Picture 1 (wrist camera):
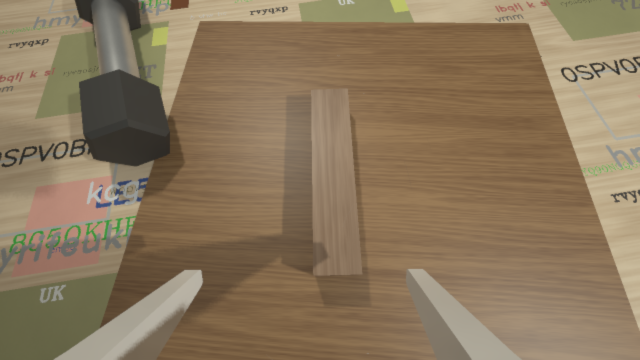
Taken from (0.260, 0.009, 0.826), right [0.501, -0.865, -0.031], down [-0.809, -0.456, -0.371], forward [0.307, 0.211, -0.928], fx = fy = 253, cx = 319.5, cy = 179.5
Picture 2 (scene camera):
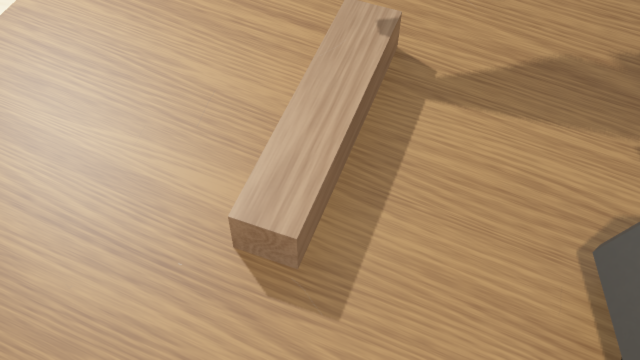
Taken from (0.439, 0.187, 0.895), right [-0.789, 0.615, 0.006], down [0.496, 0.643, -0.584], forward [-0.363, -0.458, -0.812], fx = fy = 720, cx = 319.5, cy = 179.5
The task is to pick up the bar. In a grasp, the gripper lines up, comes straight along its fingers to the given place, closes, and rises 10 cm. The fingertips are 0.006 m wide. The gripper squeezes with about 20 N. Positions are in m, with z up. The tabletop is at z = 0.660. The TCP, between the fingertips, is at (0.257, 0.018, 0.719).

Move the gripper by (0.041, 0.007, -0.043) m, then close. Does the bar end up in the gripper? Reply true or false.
true

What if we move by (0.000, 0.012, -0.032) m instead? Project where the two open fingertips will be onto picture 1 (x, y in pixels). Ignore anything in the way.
(212, 265) and (367, 264)

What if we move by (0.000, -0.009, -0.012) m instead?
(230, 287) and (418, 287)
